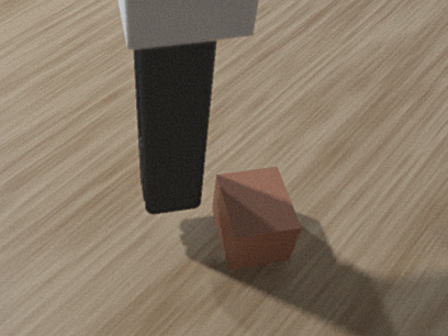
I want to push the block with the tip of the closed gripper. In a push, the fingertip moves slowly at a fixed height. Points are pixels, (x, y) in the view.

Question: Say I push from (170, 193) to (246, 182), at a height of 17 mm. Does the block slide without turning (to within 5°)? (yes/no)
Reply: no
